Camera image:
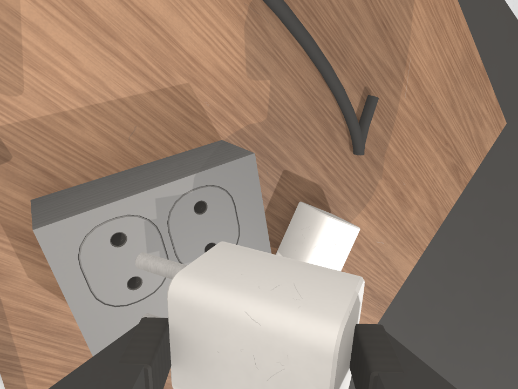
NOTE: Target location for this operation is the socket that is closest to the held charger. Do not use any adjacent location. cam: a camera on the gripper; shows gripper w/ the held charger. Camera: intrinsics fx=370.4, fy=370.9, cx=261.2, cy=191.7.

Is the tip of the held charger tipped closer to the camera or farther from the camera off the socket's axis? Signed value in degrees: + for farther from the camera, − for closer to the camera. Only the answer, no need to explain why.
-12
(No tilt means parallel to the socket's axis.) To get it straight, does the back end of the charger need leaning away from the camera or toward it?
Toward the camera
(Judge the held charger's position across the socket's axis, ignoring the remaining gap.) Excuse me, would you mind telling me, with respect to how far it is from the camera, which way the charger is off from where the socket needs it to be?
Too near the camera
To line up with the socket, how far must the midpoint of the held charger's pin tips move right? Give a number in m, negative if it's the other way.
0.000
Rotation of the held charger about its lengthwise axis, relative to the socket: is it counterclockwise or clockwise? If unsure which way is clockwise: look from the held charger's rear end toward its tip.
clockwise
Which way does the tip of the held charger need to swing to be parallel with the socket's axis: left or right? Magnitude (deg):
right, 31°
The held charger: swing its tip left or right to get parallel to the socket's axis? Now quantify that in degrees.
right, 31°
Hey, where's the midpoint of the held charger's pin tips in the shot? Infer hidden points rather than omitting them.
(142, 291)
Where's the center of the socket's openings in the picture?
(126, 262)
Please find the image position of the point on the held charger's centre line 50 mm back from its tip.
(318, 353)
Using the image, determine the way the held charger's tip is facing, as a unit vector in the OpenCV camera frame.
[-0.90, -0.17, 0.40]
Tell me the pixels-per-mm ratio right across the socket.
3.0
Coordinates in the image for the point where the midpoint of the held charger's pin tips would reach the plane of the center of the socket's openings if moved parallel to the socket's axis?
(116, 242)
